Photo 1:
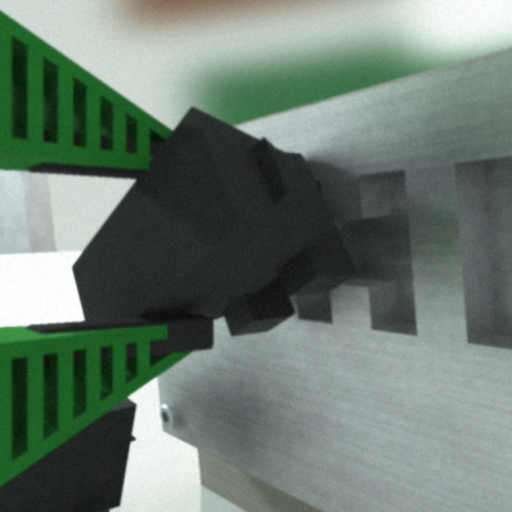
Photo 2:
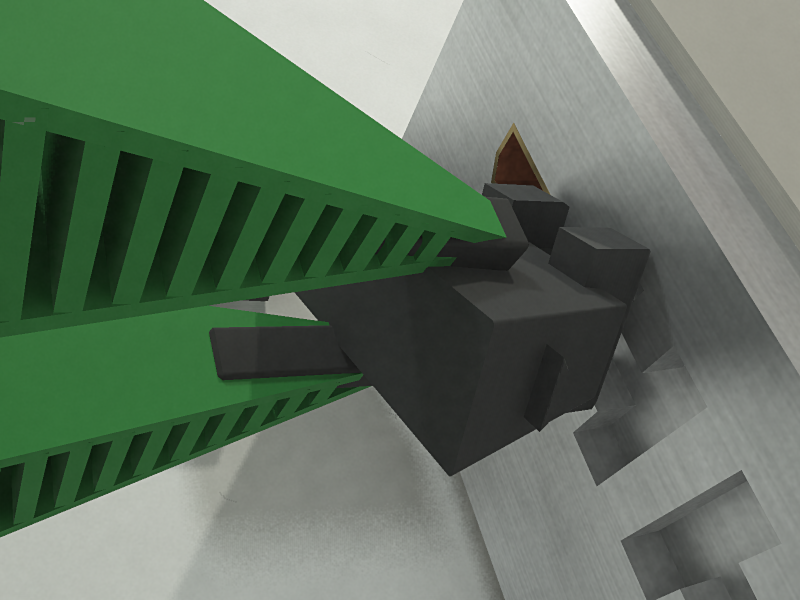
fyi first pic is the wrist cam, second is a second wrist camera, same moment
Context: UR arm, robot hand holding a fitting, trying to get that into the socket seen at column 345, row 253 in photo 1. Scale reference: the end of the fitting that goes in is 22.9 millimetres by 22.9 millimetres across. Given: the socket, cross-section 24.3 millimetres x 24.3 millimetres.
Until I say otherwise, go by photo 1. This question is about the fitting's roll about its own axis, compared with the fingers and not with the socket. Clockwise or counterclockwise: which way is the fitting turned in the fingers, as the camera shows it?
counterclockwise
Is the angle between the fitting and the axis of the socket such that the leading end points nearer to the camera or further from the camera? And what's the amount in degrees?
further, 2°
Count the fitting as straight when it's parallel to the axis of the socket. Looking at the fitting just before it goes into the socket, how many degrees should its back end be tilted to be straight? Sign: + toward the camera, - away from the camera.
-2°
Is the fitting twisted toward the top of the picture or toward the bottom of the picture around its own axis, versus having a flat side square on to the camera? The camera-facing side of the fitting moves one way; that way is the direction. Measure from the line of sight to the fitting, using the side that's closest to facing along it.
up
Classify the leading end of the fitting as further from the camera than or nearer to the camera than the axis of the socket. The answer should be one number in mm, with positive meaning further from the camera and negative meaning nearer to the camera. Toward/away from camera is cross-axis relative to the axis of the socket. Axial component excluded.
10.9
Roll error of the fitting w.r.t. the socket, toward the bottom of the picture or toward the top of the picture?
up
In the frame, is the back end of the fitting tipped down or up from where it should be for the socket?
up
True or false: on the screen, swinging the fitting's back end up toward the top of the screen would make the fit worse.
True
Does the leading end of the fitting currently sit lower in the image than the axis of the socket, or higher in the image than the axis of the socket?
higher
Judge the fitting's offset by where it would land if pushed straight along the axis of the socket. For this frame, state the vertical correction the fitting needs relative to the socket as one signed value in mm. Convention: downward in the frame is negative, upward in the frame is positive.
-2.8 mm
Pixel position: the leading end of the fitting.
[288, 245]
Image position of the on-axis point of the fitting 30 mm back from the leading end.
[142, 249]
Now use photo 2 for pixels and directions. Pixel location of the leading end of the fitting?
[567, 292]
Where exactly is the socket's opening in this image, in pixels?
[605, 366]
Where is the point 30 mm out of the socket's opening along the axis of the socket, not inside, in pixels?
[403, 394]
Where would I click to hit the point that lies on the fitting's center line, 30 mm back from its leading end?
[377, 300]
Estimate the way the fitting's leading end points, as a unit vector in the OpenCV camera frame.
[0.86, -0.04, 0.51]
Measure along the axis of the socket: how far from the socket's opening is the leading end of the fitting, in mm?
1.7 mm
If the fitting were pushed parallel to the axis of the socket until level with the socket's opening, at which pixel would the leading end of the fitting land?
[577, 291]
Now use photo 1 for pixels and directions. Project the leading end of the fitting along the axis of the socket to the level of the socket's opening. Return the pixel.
[295, 244]
